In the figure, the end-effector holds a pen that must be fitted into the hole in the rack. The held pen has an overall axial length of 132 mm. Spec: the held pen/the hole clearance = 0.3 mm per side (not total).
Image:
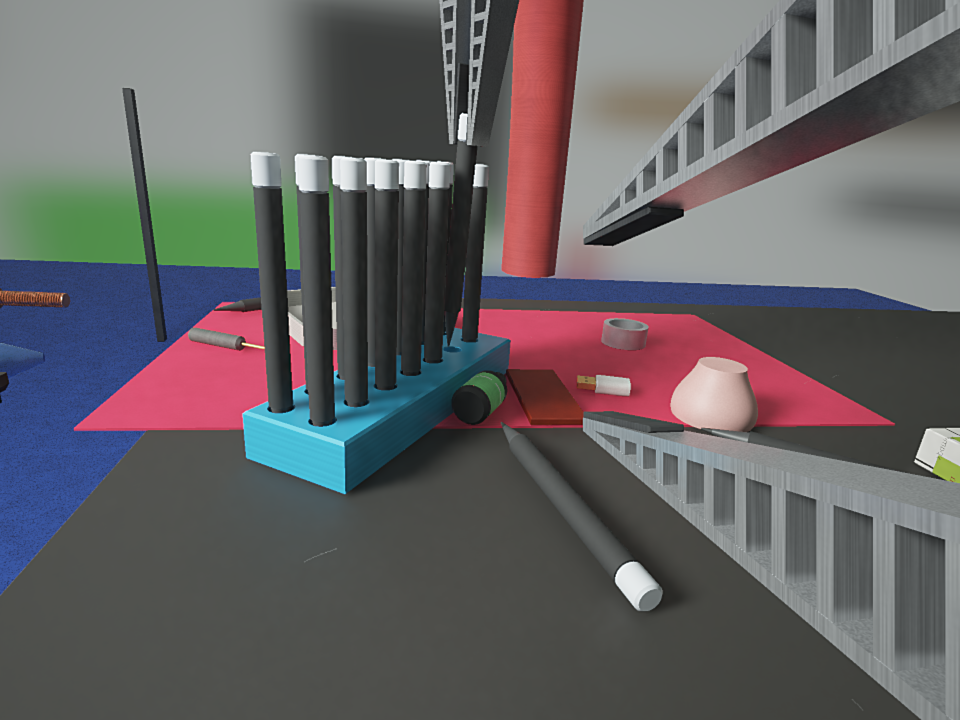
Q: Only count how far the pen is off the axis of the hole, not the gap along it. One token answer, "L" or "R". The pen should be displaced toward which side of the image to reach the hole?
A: R
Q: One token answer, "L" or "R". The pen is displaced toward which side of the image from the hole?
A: L
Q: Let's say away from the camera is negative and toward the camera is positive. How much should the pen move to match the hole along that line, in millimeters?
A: -3.7 mm
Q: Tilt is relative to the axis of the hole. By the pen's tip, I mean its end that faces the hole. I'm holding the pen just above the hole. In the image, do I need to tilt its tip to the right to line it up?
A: Yes
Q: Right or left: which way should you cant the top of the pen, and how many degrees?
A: Left, 3 degrees
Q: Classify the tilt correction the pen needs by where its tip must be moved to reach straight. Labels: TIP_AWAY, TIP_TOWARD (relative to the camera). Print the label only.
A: TIP_TOWARD
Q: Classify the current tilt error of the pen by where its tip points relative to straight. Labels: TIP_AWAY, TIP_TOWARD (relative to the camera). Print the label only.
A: TIP_AWAY
